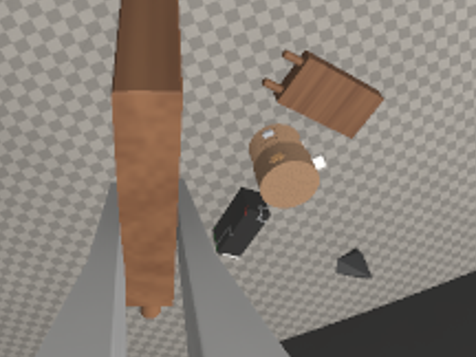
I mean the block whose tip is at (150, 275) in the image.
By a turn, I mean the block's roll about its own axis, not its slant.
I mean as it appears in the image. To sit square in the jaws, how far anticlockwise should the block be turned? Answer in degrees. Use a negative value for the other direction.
3

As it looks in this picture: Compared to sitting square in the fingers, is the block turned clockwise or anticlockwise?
Clockwise

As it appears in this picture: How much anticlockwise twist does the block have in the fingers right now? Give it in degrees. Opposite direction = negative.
-3
